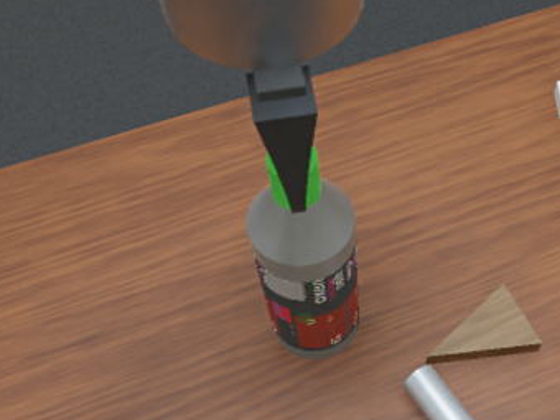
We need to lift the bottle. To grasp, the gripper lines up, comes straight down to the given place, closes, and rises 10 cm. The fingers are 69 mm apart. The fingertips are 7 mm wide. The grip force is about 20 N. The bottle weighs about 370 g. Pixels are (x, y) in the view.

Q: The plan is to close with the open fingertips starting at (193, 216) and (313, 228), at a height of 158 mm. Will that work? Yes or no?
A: No
